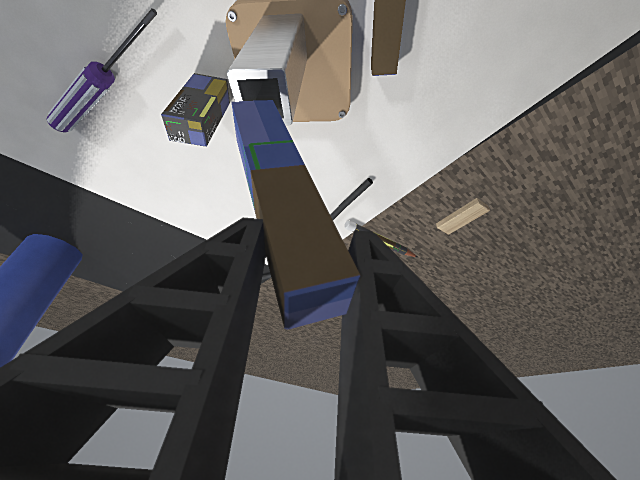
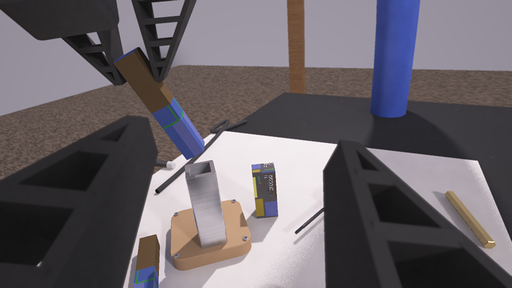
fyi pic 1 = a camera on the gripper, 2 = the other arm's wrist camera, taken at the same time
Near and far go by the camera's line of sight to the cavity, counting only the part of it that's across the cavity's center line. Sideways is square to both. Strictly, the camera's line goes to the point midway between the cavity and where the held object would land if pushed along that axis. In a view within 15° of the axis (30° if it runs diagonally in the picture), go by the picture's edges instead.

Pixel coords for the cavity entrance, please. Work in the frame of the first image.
[261, 100]

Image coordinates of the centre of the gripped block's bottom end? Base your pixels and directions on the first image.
[253, 120]

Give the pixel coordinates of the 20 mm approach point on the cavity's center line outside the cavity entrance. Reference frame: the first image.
[251, 126]

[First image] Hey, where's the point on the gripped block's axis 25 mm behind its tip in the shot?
[266, 155]

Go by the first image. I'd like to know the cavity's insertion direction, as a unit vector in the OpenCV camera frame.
[0.06, -0.79, 0.61]

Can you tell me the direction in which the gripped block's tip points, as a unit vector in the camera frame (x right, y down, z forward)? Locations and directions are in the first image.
[-0.31, -0.72, 0.61]

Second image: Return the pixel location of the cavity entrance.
[199, 168]

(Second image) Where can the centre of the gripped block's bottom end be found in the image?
[196, 151]

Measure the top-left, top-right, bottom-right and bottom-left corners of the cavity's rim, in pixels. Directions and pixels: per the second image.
[188, 166], [209, 162], [211, 171], [189, 176]

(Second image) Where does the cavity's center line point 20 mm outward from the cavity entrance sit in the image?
[195, 145]

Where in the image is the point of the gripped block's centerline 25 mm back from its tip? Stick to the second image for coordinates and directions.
[177, 125]

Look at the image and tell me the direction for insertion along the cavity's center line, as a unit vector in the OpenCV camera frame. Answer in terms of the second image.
[0.08, 0.90, 0.43]

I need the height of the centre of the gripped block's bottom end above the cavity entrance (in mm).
15.3 mm

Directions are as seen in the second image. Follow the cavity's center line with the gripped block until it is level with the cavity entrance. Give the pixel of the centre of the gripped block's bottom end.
[199, 168]

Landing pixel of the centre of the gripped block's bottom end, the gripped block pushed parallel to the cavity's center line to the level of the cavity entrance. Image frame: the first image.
[261, 100]

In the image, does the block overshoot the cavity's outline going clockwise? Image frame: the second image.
Yes.

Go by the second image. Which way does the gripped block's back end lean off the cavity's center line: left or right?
Left

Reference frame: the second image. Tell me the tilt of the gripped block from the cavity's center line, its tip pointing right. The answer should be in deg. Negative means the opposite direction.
22

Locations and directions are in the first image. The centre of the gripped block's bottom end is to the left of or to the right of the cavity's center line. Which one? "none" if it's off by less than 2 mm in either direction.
none
